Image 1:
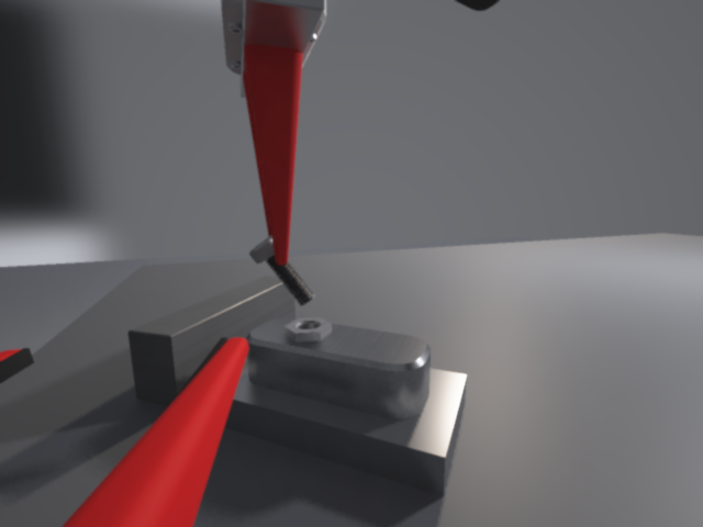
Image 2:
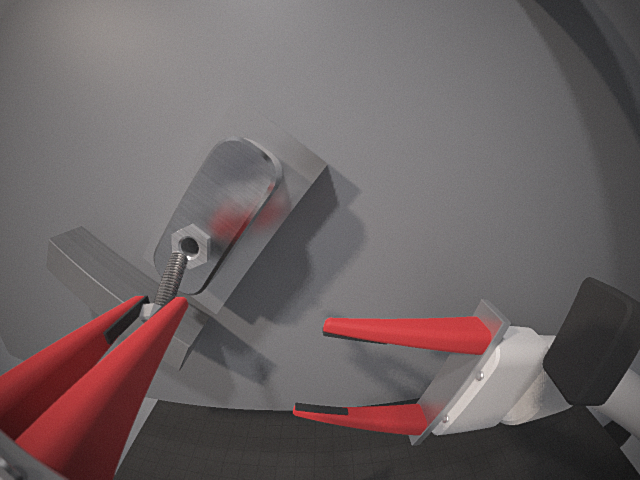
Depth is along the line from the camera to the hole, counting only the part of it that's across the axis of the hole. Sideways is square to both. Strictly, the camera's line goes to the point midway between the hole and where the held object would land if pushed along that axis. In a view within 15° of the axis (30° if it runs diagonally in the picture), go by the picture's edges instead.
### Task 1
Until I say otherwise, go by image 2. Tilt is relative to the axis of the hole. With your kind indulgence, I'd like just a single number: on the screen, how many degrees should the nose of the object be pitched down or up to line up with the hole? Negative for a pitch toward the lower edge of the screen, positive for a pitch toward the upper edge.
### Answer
-28°
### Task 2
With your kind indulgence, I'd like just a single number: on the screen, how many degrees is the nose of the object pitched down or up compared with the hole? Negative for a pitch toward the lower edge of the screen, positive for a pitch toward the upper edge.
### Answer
+28°
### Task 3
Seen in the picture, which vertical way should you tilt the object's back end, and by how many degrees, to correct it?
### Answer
Up, 28°
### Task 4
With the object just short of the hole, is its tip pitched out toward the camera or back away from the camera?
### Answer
Out toward the camera
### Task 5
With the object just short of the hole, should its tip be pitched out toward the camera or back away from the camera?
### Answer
Back away from the camera
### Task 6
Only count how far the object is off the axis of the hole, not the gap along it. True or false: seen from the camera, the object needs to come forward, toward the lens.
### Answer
False
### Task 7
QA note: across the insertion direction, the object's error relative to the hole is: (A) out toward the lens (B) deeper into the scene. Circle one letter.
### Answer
A
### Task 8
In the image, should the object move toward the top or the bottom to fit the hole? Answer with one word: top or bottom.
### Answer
top
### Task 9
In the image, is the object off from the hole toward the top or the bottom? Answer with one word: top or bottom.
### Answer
bottom
